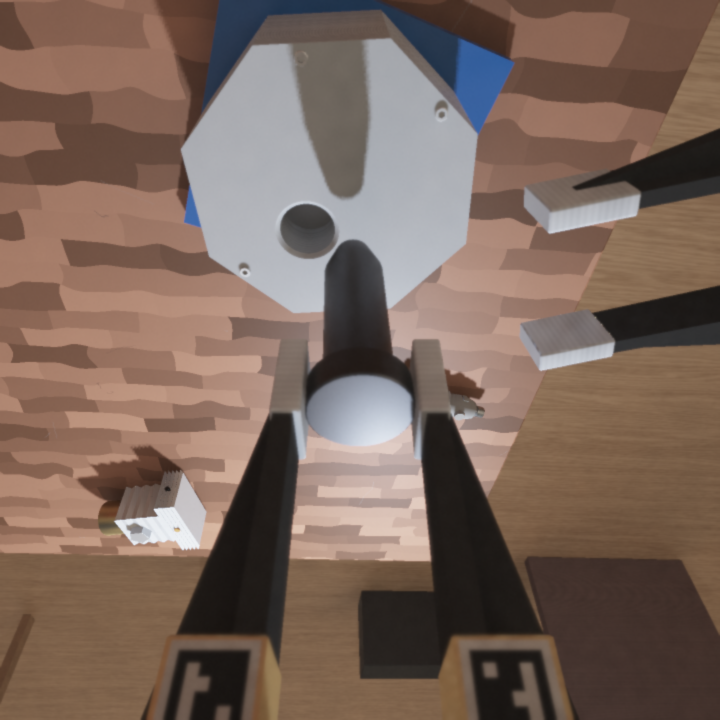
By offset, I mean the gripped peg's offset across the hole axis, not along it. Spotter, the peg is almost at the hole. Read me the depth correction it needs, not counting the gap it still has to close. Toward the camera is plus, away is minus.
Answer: +1.4 mm
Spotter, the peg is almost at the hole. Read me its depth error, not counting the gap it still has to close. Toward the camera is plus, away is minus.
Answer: -1.4 mm
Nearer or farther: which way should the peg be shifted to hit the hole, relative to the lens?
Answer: Nearer
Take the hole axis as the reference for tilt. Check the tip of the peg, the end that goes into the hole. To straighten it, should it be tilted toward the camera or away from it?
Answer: Away from it
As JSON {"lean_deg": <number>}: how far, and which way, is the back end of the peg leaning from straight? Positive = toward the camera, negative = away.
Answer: {"lean_deg": -2}
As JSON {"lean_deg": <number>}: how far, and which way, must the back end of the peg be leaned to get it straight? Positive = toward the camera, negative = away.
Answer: {"lean_deg": 2}
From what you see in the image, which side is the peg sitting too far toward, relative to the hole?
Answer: The right
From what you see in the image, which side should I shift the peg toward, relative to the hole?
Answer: The left
